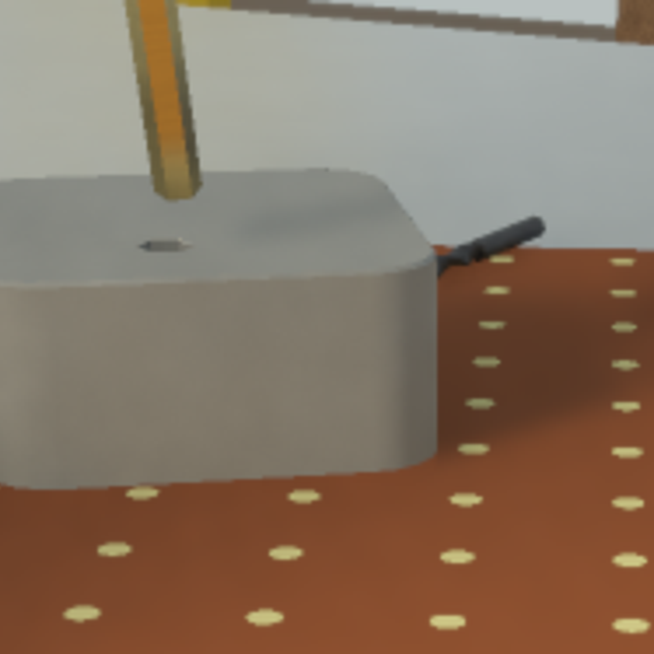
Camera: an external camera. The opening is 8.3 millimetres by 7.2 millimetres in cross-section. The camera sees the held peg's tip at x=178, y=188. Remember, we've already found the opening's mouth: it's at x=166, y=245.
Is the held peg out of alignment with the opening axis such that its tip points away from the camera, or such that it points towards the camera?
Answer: Away
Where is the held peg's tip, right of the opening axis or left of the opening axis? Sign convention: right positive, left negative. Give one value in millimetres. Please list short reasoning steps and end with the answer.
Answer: Tip at x=178, y=188, opening at x=166, y=245
Gap along the axis ≈ 8.4 mm
Pushed straight in, it lands at x=181, y=245
Its miss has a component of 14.9 px right
Scale that way ≈ 6.78 px/mm
Offset = 14.9 / 6.78 = 2.2 mm
Final answer: 2.2
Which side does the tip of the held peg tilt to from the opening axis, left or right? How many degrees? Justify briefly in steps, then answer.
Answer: Tip at x=178, y=188
20 mm back along its center line: x=159, y=64
If it were straight, that would be at x=171, y=48
The difference has a component of 12.2 px left
At about 7.08 px/mm, that's 12.2 / 7.08 = 1.7 mm
Its top leans asin(1.7 / 20) = 5° that way, so its tip points right
Final answer: Right, 5°
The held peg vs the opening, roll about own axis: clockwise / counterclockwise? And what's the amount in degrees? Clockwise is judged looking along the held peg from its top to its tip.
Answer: Hard to tell from this view: somewhere between 16° clockwise and 18° counterclockwise. A closer look or another angle would help.
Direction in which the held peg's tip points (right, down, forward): [0.03, 0.69, 0.73]
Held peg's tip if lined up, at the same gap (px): x=163, y=188
